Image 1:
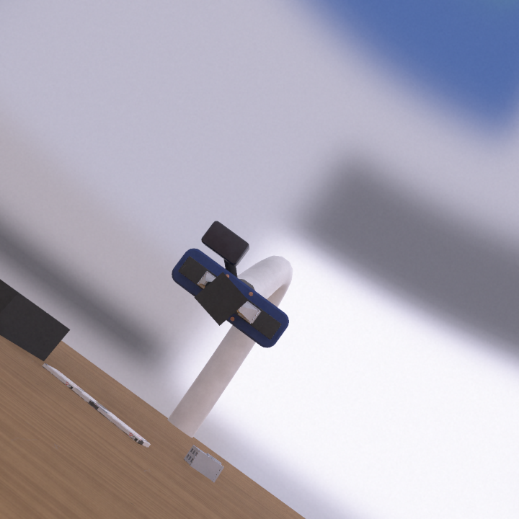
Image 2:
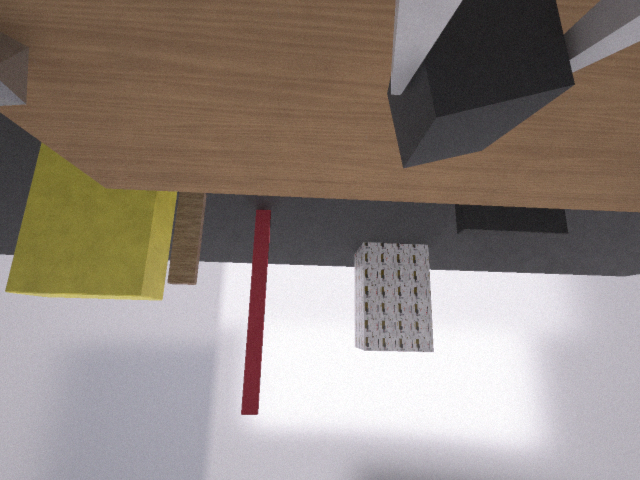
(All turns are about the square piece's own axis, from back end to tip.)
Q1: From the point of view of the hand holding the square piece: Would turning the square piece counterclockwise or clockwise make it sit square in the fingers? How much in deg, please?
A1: 12 degrees clockwise

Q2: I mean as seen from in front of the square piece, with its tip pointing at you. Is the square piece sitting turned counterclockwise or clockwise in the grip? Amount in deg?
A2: 12 degrees clockwise

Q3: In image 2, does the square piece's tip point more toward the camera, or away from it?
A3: Away

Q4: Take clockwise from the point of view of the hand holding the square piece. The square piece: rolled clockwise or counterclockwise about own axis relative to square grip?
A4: Counterclockwise
